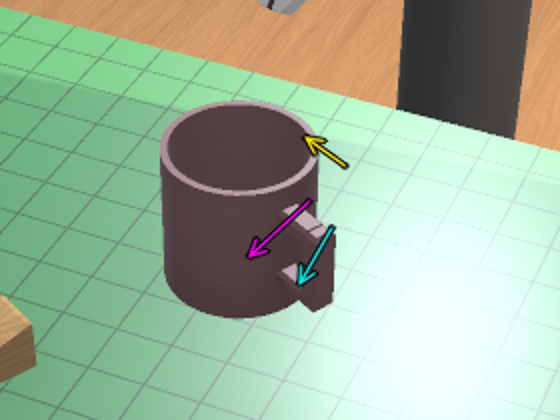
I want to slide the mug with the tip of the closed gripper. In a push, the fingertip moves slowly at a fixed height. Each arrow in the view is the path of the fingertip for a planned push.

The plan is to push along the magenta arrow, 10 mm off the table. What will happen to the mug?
It slides along with almost no turn.
